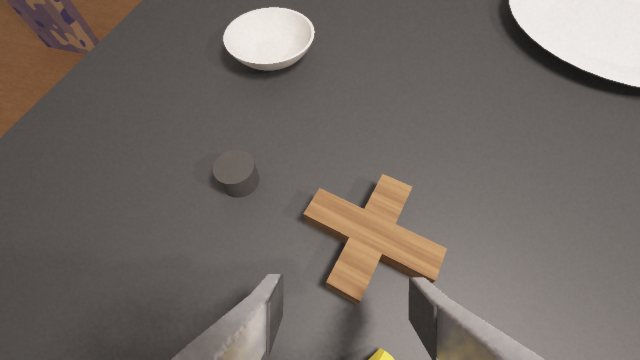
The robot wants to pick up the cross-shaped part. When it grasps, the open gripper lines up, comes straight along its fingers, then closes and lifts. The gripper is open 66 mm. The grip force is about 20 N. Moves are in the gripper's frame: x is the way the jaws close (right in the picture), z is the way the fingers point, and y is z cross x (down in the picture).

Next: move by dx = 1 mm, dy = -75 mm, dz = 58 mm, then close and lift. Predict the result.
The fingers miss it, and close on air.

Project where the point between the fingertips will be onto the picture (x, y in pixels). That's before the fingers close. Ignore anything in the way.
(343, 162)
